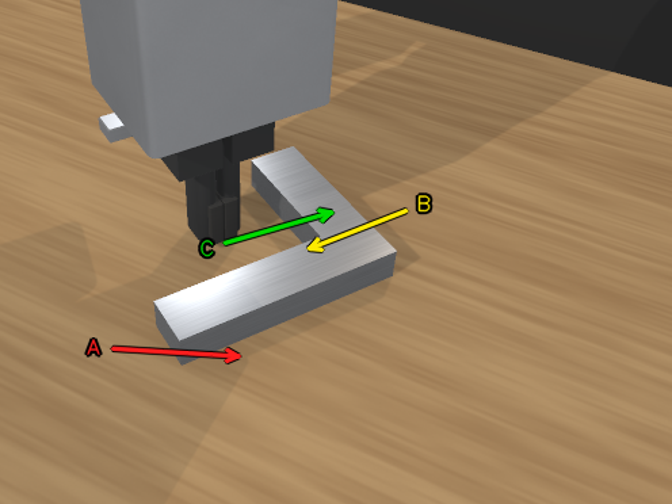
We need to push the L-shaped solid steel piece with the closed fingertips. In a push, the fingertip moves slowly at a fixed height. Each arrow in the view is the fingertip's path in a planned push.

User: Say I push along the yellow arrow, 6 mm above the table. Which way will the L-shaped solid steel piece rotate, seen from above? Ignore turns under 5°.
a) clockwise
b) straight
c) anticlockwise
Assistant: b
